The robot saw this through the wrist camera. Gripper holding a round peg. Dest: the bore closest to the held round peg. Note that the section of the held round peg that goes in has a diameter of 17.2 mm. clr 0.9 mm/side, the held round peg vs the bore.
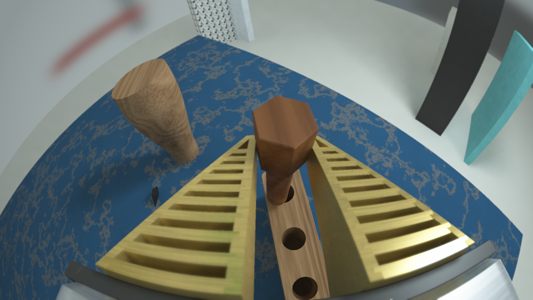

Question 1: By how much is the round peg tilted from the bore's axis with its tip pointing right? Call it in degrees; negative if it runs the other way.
-6
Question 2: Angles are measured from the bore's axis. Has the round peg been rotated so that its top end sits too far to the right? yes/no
yes
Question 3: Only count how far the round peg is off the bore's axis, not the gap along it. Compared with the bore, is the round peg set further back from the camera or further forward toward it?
Further forward
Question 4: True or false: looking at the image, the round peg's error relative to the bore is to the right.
False
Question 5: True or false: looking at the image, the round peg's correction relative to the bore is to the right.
True
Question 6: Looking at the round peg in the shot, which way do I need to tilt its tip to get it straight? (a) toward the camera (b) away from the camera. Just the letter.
a
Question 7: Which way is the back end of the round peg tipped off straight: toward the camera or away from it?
The back end is tipped toward the camera.
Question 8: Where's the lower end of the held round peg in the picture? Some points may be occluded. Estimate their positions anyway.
(276, 195)
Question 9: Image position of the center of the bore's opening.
(283, 192)
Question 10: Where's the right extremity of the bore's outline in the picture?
(294, 190)
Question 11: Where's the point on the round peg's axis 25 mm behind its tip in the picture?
(278, 185)
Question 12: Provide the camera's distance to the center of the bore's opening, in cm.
17.8 cm
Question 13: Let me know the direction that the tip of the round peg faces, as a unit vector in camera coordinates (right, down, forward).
[0.02, 0.51, 0.86]
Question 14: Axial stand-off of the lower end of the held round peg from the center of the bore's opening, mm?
1 mm
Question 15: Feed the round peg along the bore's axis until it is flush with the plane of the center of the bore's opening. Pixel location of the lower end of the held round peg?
(277, 196)
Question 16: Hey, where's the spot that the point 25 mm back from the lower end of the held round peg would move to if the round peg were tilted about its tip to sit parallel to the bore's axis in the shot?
(274, 182)
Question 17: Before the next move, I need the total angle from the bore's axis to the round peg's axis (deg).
9
